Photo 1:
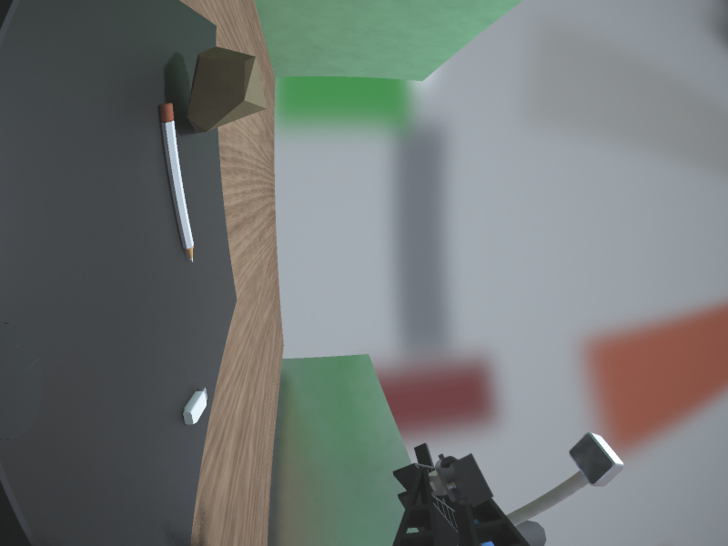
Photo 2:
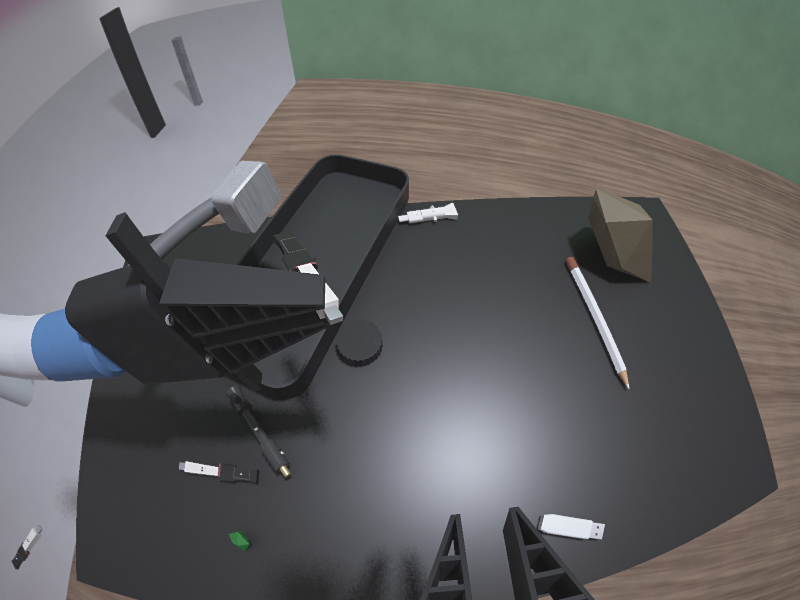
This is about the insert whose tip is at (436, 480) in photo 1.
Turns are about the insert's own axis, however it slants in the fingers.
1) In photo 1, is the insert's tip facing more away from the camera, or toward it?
away
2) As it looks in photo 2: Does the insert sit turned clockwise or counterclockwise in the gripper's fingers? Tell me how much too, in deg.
20 deg clockwise
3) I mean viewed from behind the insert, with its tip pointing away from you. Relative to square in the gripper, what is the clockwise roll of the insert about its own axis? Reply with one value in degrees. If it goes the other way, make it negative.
-20
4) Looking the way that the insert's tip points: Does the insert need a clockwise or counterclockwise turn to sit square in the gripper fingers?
clockwise
